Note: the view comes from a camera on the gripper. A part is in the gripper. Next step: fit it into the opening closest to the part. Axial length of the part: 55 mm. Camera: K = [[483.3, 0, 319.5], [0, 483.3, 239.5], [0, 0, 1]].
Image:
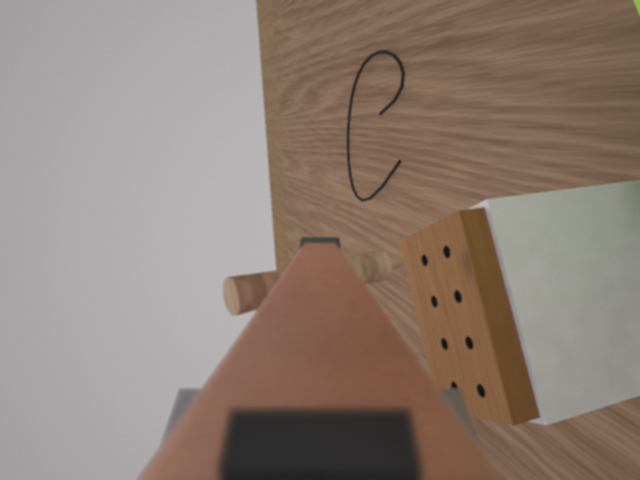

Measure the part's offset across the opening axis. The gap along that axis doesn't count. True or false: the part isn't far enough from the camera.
True

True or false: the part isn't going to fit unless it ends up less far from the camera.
False

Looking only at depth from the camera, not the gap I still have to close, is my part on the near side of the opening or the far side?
It's on the near side.

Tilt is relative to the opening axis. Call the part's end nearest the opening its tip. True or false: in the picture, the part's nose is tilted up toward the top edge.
True

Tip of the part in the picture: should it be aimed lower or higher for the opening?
lower

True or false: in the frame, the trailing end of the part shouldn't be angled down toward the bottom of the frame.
True

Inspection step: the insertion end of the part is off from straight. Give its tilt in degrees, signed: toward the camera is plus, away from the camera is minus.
-15°

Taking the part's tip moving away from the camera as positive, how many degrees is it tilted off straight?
15°
